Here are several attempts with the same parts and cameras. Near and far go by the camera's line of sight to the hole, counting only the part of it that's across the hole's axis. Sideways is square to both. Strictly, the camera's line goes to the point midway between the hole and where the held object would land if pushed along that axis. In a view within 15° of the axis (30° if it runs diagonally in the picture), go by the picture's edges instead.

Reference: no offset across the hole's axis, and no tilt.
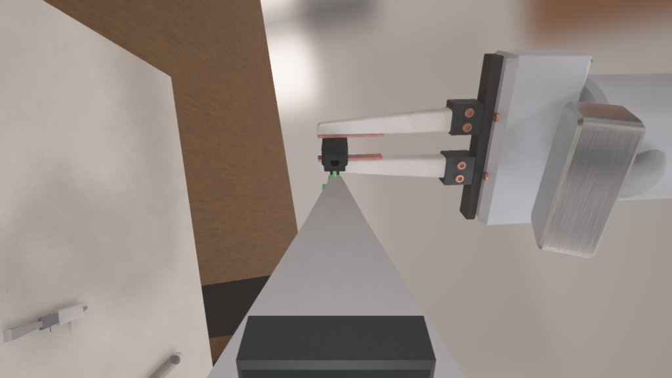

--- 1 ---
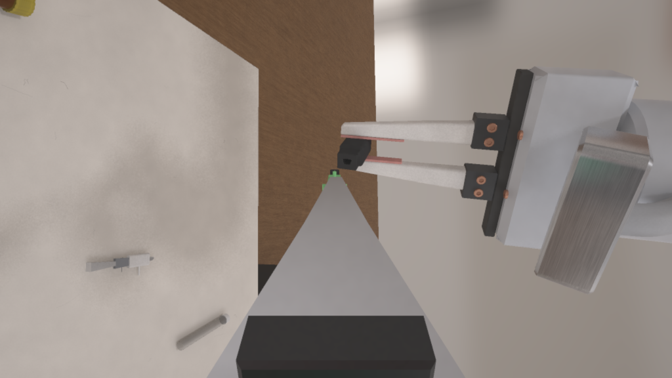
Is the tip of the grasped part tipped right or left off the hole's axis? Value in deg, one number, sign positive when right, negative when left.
-15
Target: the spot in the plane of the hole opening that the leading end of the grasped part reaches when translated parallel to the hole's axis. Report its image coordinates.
(347, 153)

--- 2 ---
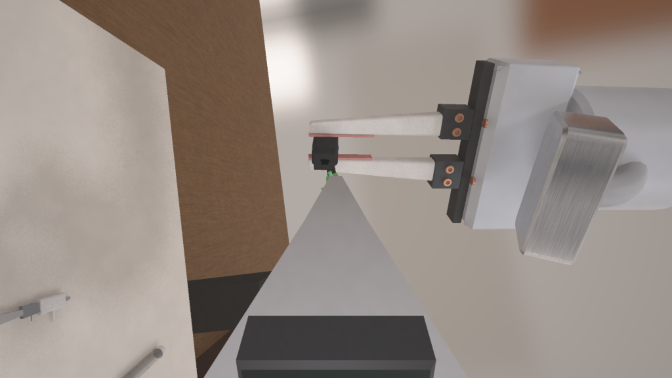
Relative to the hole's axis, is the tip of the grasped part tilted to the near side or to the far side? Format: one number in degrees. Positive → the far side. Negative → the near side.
0
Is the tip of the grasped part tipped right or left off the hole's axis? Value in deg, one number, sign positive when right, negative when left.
-4
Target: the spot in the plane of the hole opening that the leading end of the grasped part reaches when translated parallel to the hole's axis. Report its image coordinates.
(331, 161)

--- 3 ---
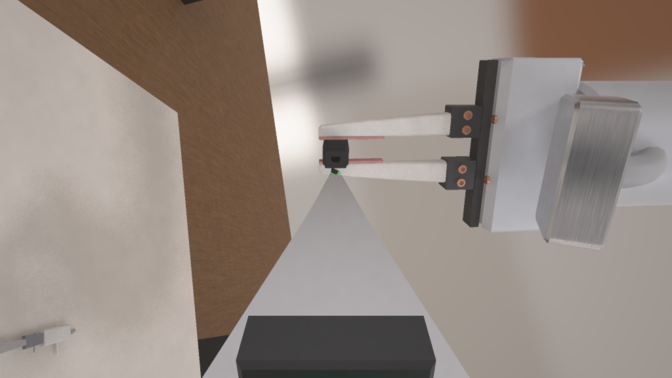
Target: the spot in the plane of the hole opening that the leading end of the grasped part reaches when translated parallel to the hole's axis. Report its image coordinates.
(334, 165)

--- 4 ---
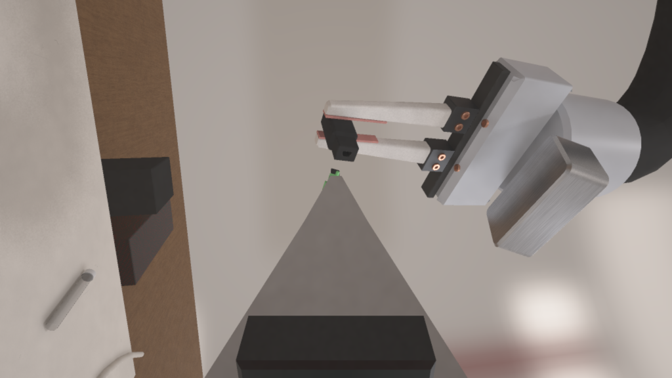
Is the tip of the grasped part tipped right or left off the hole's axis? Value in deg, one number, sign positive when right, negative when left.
+5
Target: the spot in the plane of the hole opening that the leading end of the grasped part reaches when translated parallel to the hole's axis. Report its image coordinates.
(330, 156)

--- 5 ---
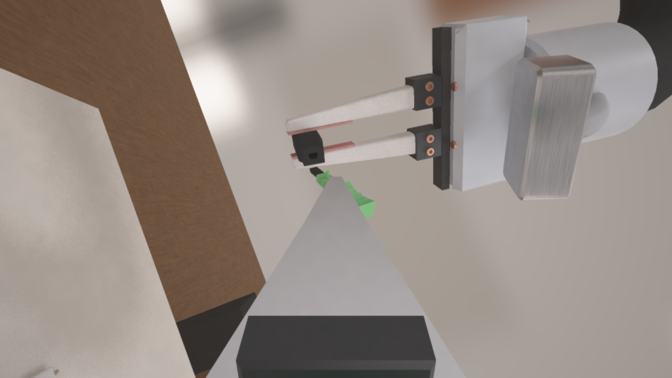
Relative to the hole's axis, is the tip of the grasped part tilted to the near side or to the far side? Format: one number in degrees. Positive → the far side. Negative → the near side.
-16
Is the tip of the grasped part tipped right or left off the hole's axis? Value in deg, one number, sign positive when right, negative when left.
-17
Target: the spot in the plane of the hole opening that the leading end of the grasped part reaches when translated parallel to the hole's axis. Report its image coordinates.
(308, 160)

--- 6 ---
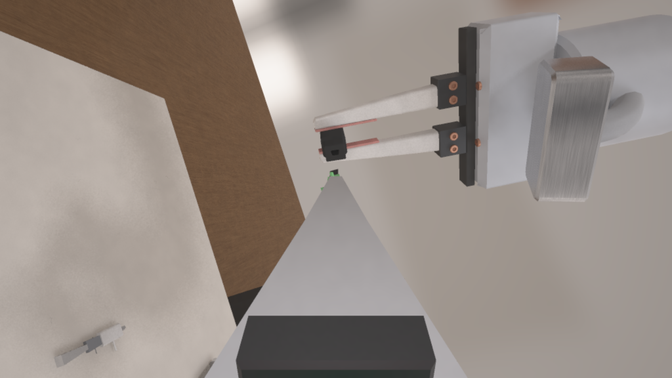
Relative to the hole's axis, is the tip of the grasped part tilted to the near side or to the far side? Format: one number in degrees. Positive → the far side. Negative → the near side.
+1
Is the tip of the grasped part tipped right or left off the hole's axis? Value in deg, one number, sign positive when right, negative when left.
+3
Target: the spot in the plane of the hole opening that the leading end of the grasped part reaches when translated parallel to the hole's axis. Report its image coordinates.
(332, 152)

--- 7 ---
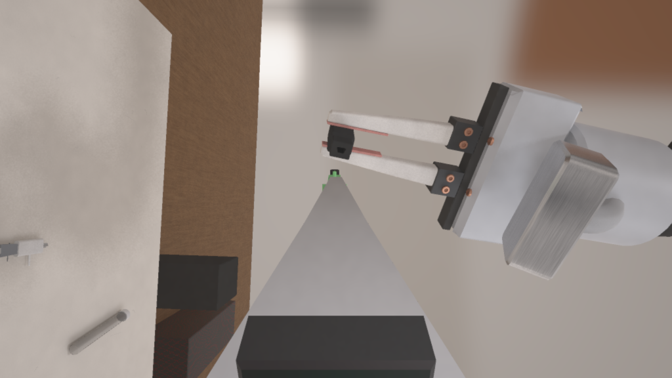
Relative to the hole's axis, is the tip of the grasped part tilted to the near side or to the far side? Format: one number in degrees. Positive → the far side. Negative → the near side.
0
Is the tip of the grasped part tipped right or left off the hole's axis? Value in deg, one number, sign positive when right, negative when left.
0
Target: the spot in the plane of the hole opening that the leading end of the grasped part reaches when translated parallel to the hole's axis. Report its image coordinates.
(334, 154)
